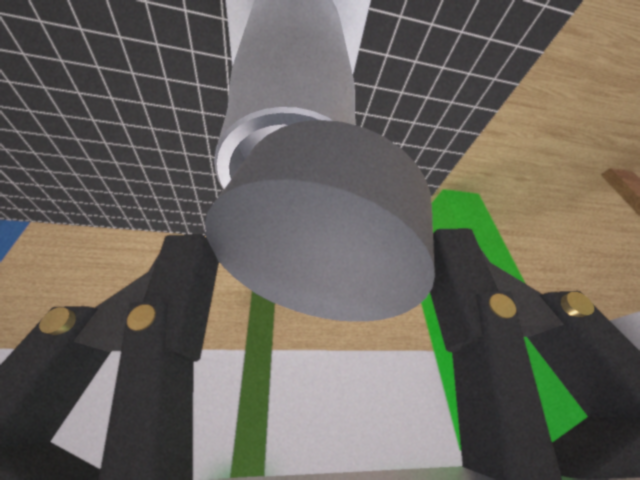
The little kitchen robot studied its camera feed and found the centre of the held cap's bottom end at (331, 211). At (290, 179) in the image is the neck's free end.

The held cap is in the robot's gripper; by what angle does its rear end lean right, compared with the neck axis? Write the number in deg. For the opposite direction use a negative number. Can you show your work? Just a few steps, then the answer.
Leading end at (331, 211)
20 mm back along its center line: (313, 270)
If it were straight, that would be at (336, 276)
The difference has a component of 23.3 px left
At about 4.29 px/mm, that's 23.3 / 4.29 = 5.4 mm
Its rear end leans asin(5.4 / 20) = 16° that way, so its leading end points right
Answer: -16
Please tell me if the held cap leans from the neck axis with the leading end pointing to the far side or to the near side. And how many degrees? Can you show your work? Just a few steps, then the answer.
If it were straight, the held cap would be seen about 50° from end-on
It's seen about 46° from end-on
Its rear end leans 50 - 46 = 4° to the near side, so its leading end points to the far side
Answer: Far side, 4°
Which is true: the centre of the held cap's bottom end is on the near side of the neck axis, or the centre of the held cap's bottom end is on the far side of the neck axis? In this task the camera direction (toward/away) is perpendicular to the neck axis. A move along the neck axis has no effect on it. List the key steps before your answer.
Leading end at (331, 211), neck at (290, 179)
Gap along the axis ≈ 16.0 mm
Pushed straight on, it lands at (328, 172)
Its miss has a component of 7.3 px to the near side
Scale that way ≈ 2.43 px/mm
Offset = 7.3 / 2.43 = 3.0 mm
Answer: Near side
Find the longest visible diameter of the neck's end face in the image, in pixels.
143 px
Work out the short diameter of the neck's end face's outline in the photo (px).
109 px
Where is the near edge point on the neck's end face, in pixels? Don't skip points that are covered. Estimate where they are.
(284, 112)
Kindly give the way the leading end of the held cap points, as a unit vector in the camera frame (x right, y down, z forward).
[0.23, -0.75, 0.61]
